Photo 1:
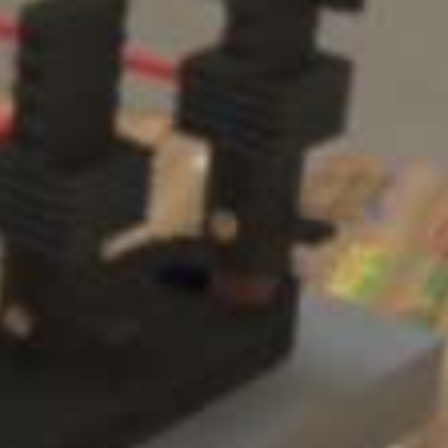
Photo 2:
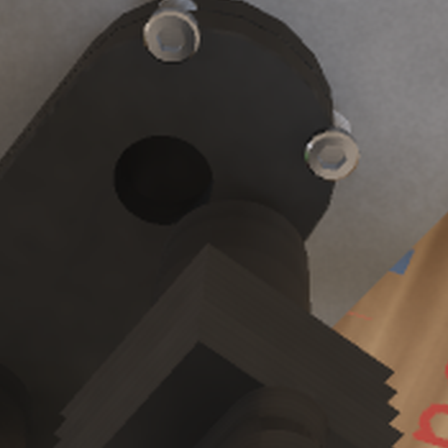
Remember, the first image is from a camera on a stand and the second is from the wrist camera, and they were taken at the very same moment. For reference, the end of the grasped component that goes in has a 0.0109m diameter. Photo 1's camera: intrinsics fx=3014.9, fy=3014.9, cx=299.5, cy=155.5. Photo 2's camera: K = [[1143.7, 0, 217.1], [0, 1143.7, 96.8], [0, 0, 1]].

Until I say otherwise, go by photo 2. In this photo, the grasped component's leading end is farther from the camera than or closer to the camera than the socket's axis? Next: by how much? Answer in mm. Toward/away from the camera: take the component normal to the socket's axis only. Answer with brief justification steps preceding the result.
Photo 2: tip at [236, 238], socket at [163, 181]
Photo 1: tip at [241, 292], socket at [188, 278]
Let g be the gap along the axis, d the offset away from photo 2's camera, and s the offset to the right in photo 2
s ≈ 9.7 mm
In photo 2 it looks 4.8 mm out along the axis: 0.46 g + 0.88 d - 0.07 s = 4.8
In photo 1 it looks -1.5 mm out along the axis: 0.91 g - 0.41 d - 0.02 s = -1.5
Solving: g = 1.1 mm, d = 5.6 mm
Answer: Farther, 5.6 mm
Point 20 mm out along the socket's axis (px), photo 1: [199, 175]
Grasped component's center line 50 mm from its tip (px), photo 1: [271, 25]
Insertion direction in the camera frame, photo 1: [-0.11, 0.92, 0.37]
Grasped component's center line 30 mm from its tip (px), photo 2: [224, 390]
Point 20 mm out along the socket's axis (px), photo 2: [143, 269]
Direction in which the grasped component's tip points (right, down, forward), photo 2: [0.05, -0.37, 0.93]
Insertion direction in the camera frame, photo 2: [0.06, -0.39, 0.92]
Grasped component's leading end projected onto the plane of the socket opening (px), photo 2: [237, 234]
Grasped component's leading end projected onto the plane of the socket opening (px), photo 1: [240, 297]

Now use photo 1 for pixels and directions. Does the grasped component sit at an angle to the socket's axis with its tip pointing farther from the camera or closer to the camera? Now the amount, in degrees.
Closer, 1 degree

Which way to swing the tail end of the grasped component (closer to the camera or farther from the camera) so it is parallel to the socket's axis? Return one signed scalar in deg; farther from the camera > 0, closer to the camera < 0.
-1

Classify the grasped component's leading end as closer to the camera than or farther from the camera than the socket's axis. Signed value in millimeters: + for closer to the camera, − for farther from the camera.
5.9

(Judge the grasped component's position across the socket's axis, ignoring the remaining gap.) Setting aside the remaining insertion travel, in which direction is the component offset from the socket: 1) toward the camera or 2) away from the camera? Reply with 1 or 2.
1
